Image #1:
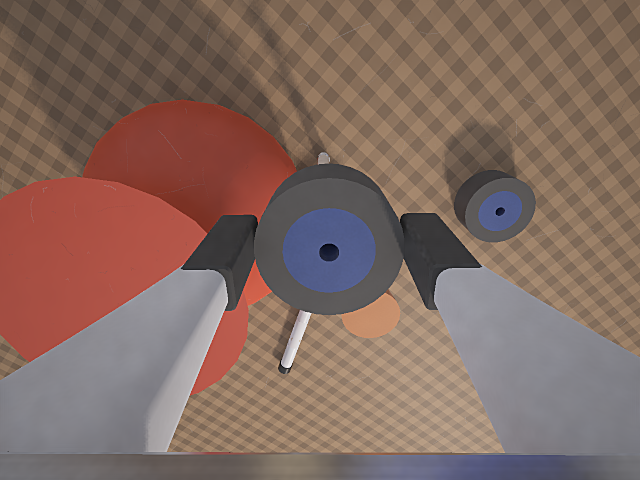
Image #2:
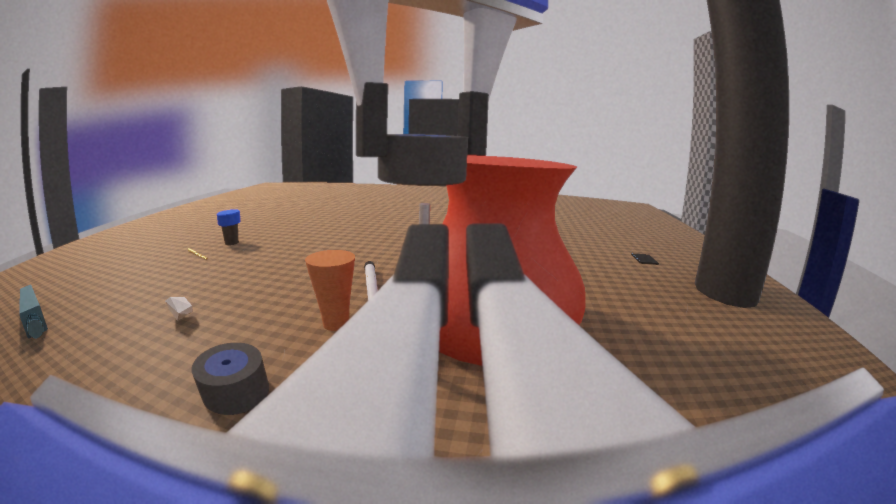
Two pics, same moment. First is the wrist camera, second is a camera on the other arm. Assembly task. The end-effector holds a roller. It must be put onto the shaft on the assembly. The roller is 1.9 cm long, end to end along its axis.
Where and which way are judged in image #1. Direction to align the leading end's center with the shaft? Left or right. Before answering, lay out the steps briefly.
Leading end at (328, 226), shaft at (322, 212)
Gap along the axis ≈ 11.0 mm
Pushed straight on, it lands at (327, 213)
Its miss has a component of 4.9 px right
Scale that way ≈ 3.0 px/mm
Offset = 4.9 / 3.0 = 1.6 mm
Final answer: Left
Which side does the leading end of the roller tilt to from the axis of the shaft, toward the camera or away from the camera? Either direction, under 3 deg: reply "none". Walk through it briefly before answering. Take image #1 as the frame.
If it were straight, the roller would be seen about 22° from end-on
It's seen about 21° from end-on
Its tail end leans 22 - 21 = 1° toward the camera, so its leading end points away from the camera
Final answer: none
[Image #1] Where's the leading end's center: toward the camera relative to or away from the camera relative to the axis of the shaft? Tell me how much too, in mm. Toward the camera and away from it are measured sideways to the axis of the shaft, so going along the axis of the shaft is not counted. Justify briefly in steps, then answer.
Image #1: leading end at (328, 226), shaft at (322, 212)
Image #2: leading end at (421, 179), shaft at (424, 203)
Let g be the gap along the axis, d the offset away from image #1's camera, and s the offset to the right in image #1
s ≈ 1.6 mm
In image #1 it looks 4.0 mm out along the axis: 0.35 g + 0.94 d - 0.02 s = 4.0
In image #2 it looks 10.7 mm out along the axis: 0.98 g + 0.16 d - 0.09 s = 10.7
Solving: g = 11.0 mm, d = 0.2 mm
Final answer: 0.2 mm away
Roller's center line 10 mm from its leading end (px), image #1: (328, 238)
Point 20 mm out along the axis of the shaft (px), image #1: (322, 237)
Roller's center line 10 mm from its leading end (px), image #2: (422, 156)
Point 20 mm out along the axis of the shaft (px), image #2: (425, 158)
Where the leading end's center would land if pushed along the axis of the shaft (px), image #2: (421, 204)
